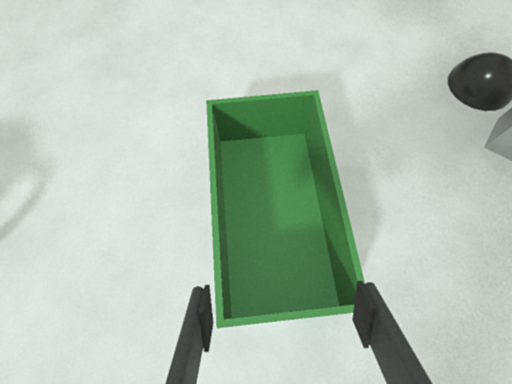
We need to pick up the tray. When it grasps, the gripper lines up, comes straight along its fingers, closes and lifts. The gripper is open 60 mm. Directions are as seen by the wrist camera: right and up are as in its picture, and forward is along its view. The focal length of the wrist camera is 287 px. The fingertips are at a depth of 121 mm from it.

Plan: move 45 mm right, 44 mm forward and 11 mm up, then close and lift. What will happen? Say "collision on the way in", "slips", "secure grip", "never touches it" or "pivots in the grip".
secure grip

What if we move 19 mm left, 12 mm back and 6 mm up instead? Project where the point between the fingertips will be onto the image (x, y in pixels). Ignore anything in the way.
(235, 298)

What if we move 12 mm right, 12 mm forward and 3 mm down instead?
(306, 299)
